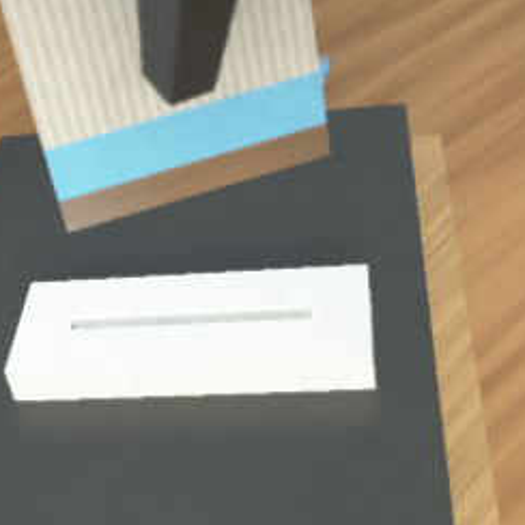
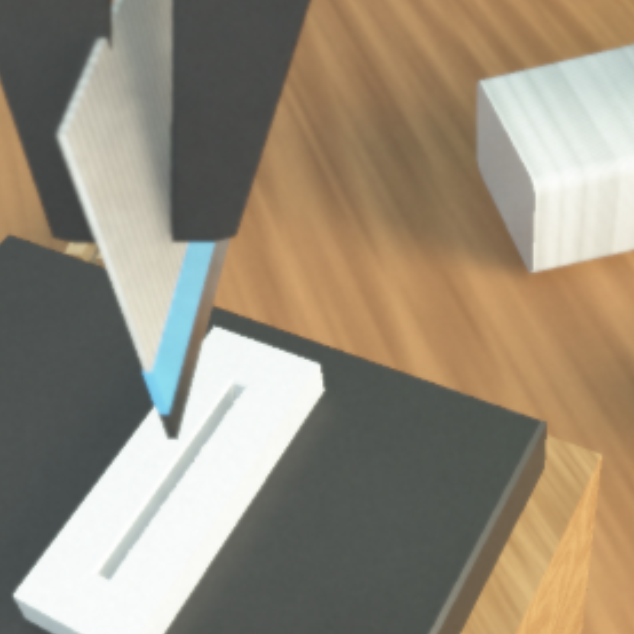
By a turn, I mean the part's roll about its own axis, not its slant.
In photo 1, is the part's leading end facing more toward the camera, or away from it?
Away
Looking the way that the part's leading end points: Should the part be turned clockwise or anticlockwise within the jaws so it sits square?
Anticlockwise
